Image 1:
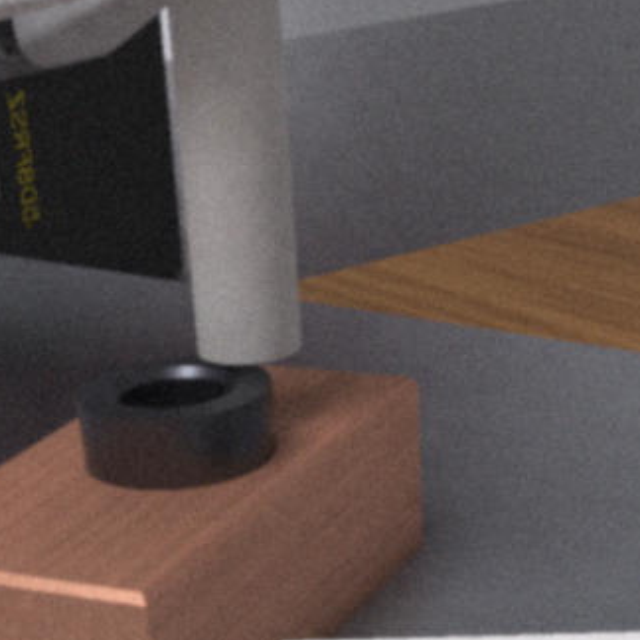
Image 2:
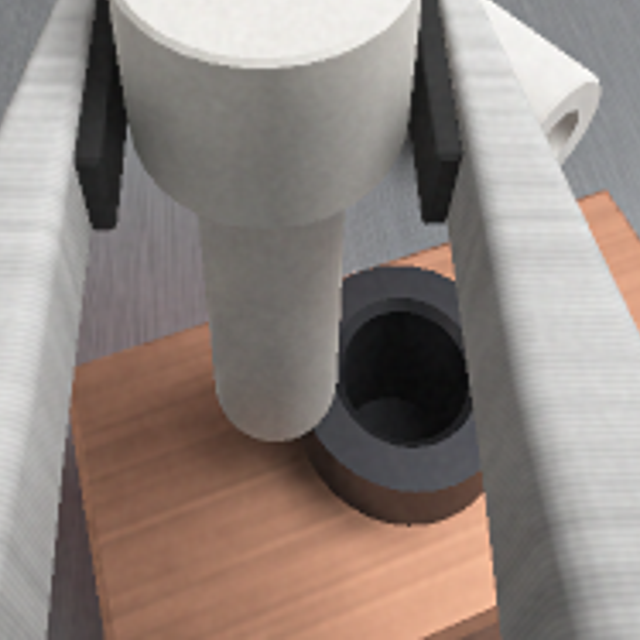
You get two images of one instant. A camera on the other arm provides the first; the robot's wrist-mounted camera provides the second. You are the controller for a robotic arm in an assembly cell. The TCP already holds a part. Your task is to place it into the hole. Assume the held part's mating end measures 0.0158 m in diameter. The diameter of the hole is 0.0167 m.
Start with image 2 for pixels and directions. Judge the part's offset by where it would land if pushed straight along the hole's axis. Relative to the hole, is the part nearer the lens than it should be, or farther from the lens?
Nearer
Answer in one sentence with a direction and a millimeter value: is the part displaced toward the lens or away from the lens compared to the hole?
It is displaced 3.1 mm toward the lens.
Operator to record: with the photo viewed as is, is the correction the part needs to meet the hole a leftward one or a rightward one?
Rightward
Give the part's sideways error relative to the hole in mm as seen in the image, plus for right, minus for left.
-16.9 mm
